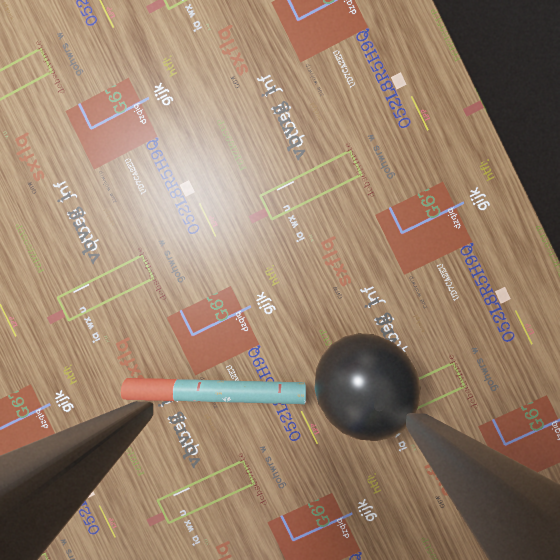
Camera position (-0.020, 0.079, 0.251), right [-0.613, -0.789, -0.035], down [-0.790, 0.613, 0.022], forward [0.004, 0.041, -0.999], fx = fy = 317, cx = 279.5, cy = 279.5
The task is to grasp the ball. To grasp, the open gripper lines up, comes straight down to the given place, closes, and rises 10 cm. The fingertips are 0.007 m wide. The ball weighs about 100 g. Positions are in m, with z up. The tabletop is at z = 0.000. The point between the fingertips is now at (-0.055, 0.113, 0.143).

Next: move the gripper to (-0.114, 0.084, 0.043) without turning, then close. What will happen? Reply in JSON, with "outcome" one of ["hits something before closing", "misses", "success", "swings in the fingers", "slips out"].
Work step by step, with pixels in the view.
Open fingertips: (307, 389) and (441, 395)
Their height above the table: 0.043 m
Way in: clear.
The fingers overlap it by 0.025 m from their tips.
Width at the pads: 0.065 m
Once gripped, the pads press on it about 10° from head-on.
Weight: about 100 g
Center of mass: (365, 384), 0.002 m horizontally from the middle of where it's gripped
The pads can hold that.
Answer: {"outcome": "success"}
